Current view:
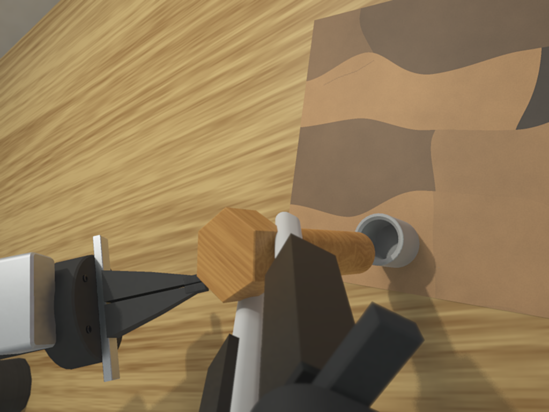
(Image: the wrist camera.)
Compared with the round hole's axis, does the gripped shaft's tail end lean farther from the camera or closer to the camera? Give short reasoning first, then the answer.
Tip at (355, 252)
50 mm back along its center line: (310, 253)
If it were straight, that would be at (315, 246)
The difference has a component of 3.7 px farther from the camera
At about 1.61 px/mm, that's 3.7 / 1.61 = 2.3 mm
Its tail end leans asin(2.3 / 50) = 3° that way, so its tip points closer to the camera
Final answer: farther

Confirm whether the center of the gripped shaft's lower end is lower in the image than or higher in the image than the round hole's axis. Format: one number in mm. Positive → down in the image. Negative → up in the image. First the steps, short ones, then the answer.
Tip at (355, 252), round hole at (377, 239)
Gap along the axis ≈ 17.0 mm
Pushed straight in, it lands at (366, 254)
Its miss has a component of 17.1 px down in the image
Scale that way ≈ 1.52 px/mm
Offset = 17.1 / 1.52 = 11.2 mm
Final answer: 11.2

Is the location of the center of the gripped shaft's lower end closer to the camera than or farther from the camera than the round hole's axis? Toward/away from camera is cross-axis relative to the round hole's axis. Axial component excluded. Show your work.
Tip at (355, 252), round hole at (377, 239)
Gap along the axis ≈ 17.0 mm
Pushed straight in, it lands at (366, 254)
Its miss has a component of 7.6 px farther from the camera
Scale that way ≈ 1.43 px/mm
Offset = 7.6 / 1.43 = 5.3 mm
Final answer: farther

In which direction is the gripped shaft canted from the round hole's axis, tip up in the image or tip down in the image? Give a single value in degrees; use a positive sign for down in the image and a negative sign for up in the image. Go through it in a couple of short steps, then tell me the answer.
Tip at (355, 252)
50 mm back along its center line: (310, 253)
If it were straight, that would be at (315, 246)
The difference has a component of 8.0 px down in the image
At about 1.87 px/mm, that's 8.0 / 1.87 = 4.3 mm
Its tail end leans asin(4.3 / 50) = 5° that way, so its tip points up in the image
Final answer: -5
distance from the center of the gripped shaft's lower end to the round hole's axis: 12.4 mm
